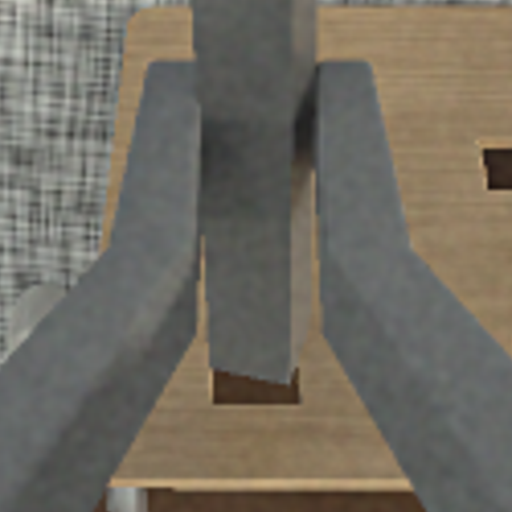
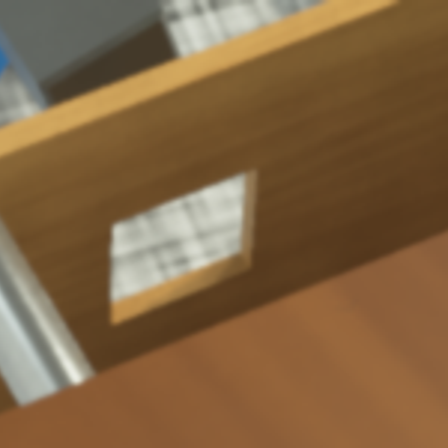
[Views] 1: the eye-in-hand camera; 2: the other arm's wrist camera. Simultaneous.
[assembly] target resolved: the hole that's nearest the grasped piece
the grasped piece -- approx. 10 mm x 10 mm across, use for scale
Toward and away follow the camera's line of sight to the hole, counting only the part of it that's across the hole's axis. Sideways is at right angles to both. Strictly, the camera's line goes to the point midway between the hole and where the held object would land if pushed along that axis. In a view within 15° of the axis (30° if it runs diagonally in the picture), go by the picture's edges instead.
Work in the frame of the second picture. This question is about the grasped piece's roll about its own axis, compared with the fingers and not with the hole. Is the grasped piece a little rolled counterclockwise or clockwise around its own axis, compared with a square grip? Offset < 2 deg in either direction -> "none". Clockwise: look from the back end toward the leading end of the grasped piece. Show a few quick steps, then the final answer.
Across its leading end, its midline runs from [64, 124] to [176, 56]
Square in the fingers, that would run from [61, 113] to [178, 67]
So it's rolled about 16° clockwise
=> Clockwise
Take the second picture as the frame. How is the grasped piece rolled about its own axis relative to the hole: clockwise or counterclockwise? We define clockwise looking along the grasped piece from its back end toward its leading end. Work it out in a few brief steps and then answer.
Across its leading end, its midline runs from [64, 124] to [176, 56]
Matched to the hole, that would run from [61, 113] to [178, 67]
So it's rolled about 16° clockwise
=> Clockwise
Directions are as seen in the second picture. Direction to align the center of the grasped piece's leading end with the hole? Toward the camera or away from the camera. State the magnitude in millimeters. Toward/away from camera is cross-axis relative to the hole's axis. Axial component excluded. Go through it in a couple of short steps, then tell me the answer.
The second picture: leading end at [120, 90], hole at [170, 227]
The first picture: leading end at [260, 348], hole at [255, 368]
Let g be the gap along the axis, d the offset away from the second picture's camera, and s the offset to the right in the second picture
s ≈ 2.2 mm
In the second picture it looks 9.7 mm out along the axis: 0.84 g - 0.55 d = 9.7
In the first picture it looks 2.3 mm out along the axis: 0.65 g + 0.71 d - 0.28 s = 2.3
Solving: g = 8.9 mm, d = -4.0 mm
=> 4.0 mm away
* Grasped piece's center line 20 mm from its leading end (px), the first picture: [259, 229]
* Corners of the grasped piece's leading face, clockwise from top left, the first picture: [235, 314], [305, 328], [286, 384], [214, 368]
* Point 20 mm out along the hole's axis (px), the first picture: [255, 257]
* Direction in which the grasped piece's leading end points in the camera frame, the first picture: [0.01, 0.75, 0.66]
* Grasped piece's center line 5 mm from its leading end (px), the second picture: [87, 41]
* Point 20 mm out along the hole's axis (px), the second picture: [43, 29]
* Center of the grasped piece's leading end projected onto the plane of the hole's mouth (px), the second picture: [179, 182]
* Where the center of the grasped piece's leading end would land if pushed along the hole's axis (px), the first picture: [260, 395]
